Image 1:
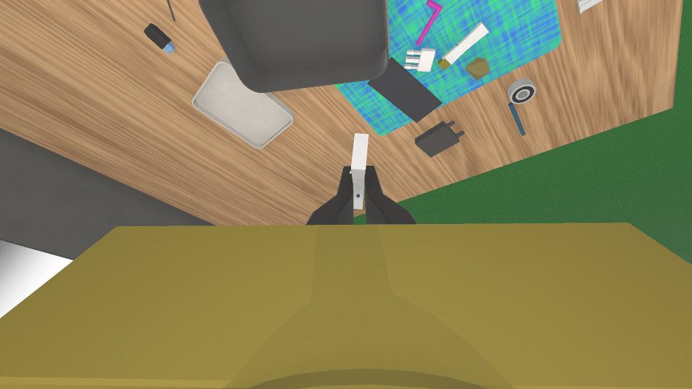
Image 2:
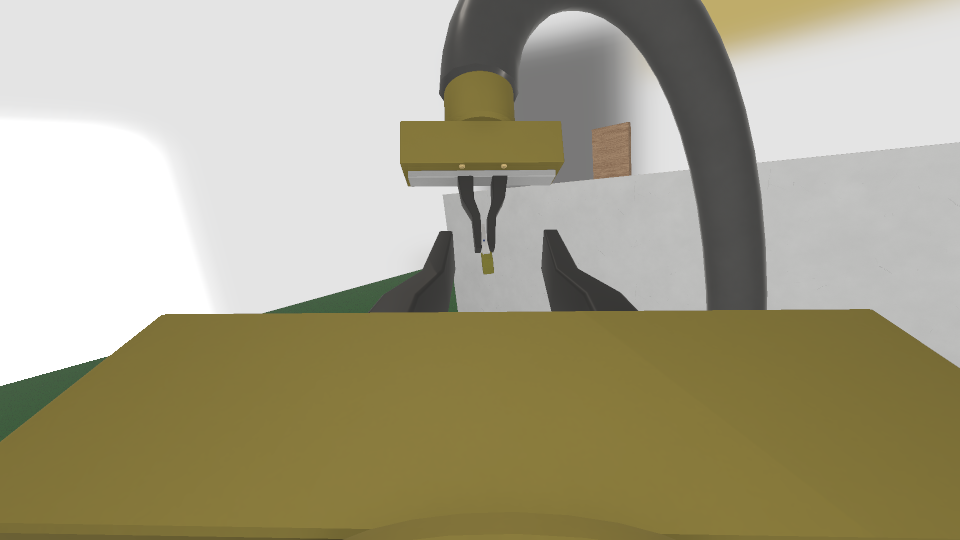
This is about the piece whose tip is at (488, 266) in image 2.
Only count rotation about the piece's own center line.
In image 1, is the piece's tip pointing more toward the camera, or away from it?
Away
